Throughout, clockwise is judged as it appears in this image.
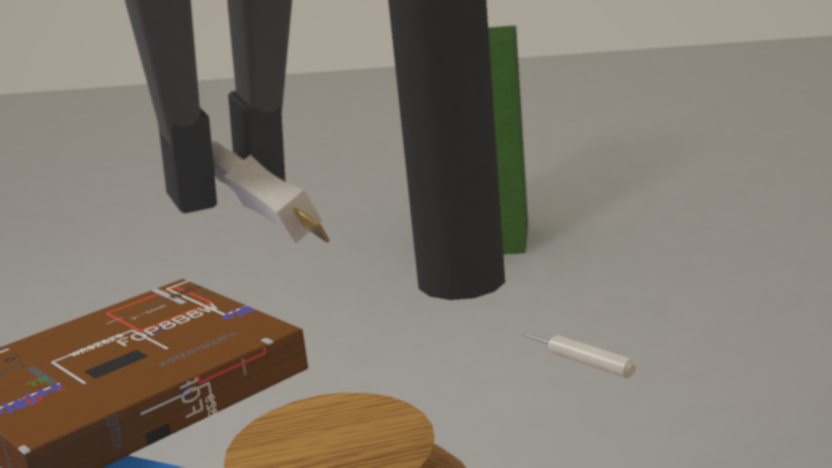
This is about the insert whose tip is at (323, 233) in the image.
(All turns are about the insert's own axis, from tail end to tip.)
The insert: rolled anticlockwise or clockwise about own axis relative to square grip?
Anticlockwise

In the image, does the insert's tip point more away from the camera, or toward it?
Toward
